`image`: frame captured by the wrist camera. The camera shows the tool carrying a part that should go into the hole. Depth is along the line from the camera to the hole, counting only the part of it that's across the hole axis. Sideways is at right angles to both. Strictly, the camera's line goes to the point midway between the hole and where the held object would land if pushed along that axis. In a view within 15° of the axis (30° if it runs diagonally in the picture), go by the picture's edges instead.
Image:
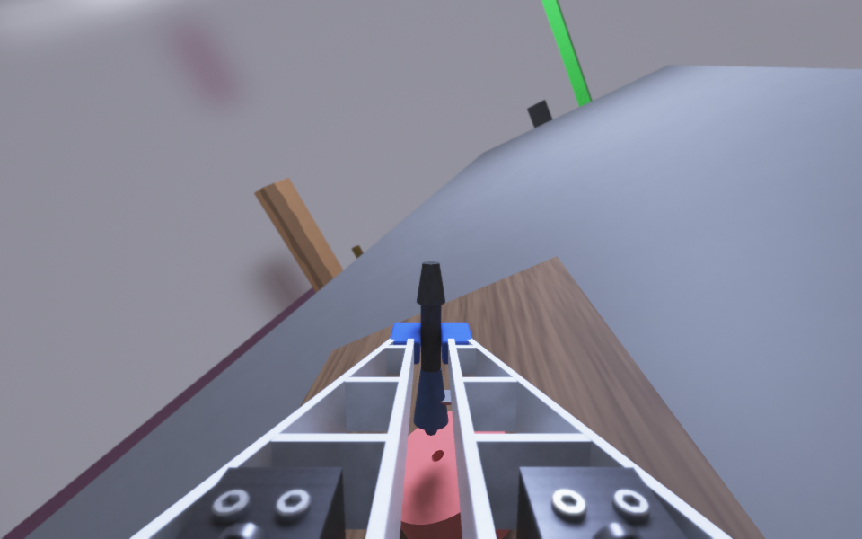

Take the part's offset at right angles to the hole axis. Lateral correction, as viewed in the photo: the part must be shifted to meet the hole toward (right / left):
Left
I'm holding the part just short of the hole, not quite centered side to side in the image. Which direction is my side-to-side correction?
Leftward.
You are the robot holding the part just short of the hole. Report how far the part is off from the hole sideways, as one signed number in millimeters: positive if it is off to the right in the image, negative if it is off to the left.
+2.5 mm
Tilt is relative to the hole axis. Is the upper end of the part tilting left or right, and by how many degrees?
Right, 27 degrees
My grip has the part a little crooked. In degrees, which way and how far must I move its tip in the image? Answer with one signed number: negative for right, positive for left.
-27°
